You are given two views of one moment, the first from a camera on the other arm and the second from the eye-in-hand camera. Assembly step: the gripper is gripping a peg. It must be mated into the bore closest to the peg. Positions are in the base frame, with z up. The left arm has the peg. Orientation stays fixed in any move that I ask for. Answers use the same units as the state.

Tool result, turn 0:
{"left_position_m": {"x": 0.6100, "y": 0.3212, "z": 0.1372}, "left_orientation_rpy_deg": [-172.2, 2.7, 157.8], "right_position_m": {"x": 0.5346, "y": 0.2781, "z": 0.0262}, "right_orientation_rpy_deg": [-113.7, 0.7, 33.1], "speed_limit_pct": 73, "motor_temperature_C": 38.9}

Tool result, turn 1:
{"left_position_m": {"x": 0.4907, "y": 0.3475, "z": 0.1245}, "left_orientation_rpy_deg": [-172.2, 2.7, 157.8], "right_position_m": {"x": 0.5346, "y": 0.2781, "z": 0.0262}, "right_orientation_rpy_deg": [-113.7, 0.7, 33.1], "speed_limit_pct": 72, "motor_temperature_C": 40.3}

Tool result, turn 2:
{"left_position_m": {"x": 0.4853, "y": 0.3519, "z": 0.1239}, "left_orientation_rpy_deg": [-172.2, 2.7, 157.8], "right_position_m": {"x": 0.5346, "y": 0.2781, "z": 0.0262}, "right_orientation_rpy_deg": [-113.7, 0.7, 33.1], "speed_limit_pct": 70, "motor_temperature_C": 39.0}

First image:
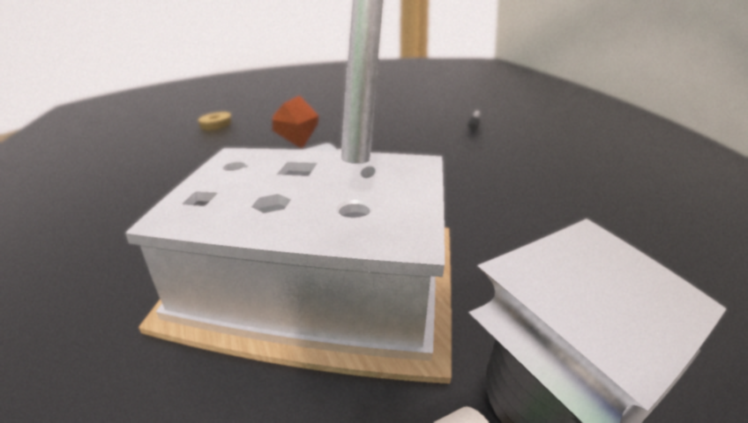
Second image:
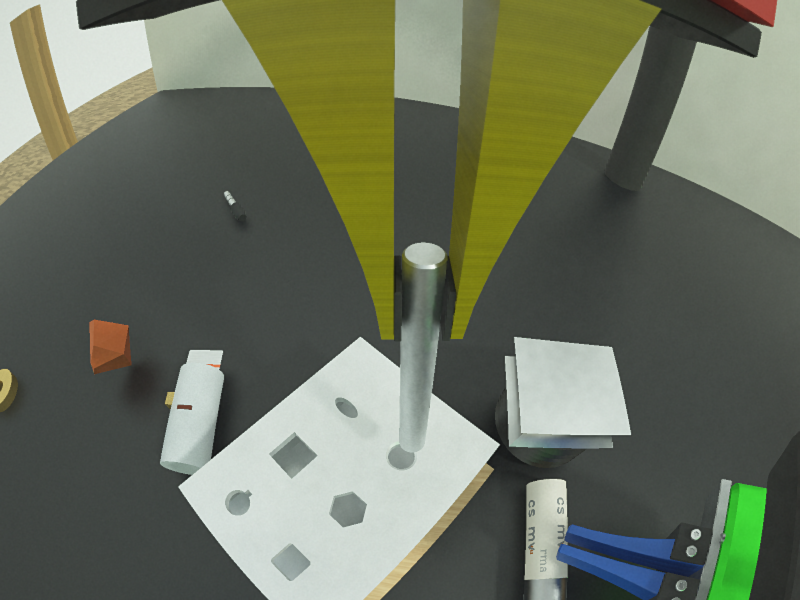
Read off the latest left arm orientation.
[-172.2, 2.7, 157.8]
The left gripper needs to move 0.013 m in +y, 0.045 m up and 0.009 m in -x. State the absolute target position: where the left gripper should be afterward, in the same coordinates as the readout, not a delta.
{"x": 0.4763, "y": 0.3649, "z": 0.1689}
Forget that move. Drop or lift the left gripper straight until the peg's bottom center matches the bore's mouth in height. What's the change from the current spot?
{"x": 0.0000, "y": 0.0000, "z": -0.0192}
